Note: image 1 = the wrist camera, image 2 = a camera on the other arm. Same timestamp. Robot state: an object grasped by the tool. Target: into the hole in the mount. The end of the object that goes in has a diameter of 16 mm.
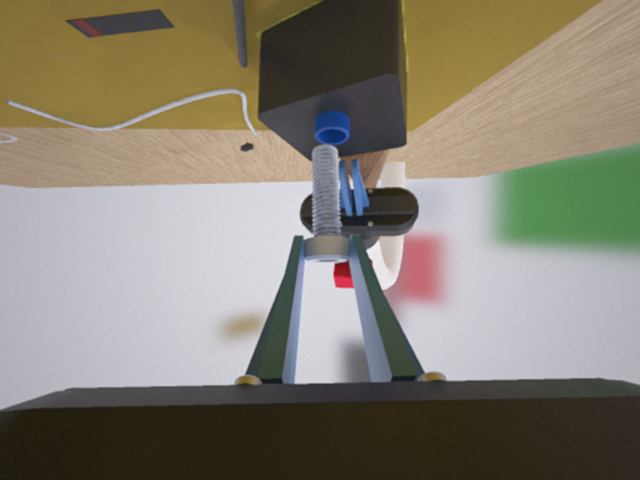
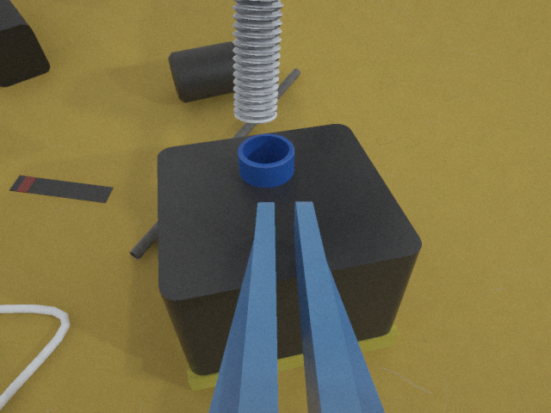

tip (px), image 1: [324, 152]
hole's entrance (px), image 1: [332, 136]
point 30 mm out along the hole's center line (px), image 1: [331, 184]
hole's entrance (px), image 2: [265, 149]
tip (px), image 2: [255, 115]
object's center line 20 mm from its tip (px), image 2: [256, 58]
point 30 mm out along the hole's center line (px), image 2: [262, 73]
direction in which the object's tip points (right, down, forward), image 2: [-0.05, 0.81, 0.58]
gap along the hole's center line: 12 mm
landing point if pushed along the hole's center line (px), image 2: [257, 142]
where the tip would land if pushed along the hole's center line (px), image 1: [325, 133]
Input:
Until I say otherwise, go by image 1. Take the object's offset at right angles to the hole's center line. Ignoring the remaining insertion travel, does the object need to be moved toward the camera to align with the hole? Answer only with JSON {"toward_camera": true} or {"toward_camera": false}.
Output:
{"toward_camera": false}
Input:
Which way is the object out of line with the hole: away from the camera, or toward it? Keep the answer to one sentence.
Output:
It is out of line toward the camera.
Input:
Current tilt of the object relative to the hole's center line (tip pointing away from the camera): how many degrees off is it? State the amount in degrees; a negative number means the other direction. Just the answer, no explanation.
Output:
9
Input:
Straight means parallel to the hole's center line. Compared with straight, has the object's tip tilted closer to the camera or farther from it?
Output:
Farther from the camera.
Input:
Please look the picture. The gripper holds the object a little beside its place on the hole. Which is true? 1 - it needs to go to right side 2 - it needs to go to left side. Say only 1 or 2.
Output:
1
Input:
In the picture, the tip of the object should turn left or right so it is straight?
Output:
right
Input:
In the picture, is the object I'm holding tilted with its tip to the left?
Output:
Yes
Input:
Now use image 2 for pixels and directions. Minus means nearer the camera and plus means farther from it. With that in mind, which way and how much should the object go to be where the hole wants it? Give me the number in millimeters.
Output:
-5 mm
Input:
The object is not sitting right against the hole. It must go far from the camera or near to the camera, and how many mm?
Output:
Near to the camera, by 5 mm.
